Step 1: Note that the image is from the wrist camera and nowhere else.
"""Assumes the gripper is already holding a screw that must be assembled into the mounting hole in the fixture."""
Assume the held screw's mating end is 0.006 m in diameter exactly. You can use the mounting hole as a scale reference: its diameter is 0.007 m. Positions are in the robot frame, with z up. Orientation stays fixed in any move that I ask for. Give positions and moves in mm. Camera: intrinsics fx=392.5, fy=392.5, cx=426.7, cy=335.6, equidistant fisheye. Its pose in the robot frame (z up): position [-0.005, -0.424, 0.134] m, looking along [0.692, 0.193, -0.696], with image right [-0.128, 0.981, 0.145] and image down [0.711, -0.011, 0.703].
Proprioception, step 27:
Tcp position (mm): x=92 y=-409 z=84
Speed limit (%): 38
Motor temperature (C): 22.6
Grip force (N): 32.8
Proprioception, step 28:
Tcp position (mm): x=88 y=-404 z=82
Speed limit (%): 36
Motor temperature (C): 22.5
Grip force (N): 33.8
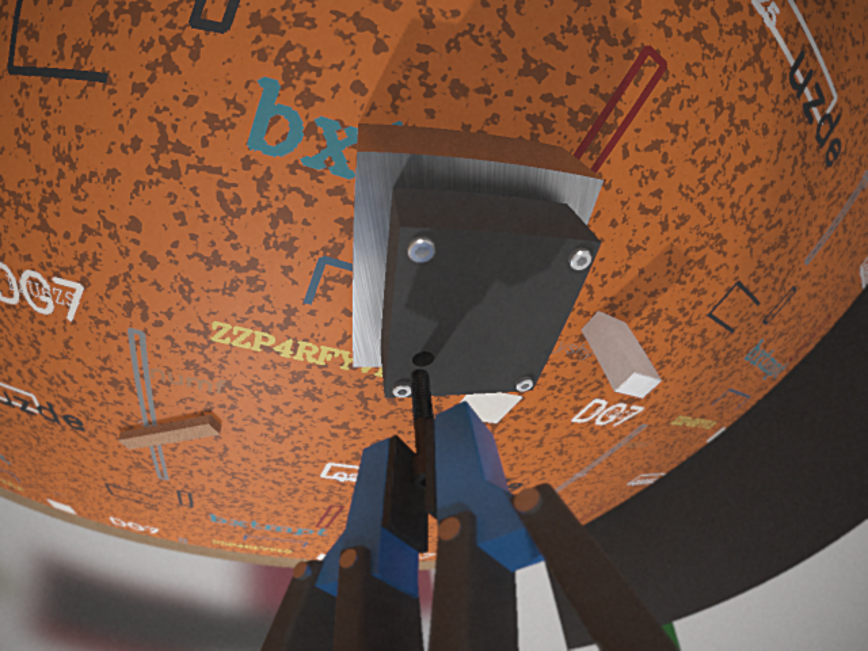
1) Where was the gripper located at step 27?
x=92 y=-409 z=84

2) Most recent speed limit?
36%

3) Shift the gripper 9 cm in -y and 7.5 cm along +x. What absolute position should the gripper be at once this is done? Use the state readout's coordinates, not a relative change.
x=163 y=-494 z=82
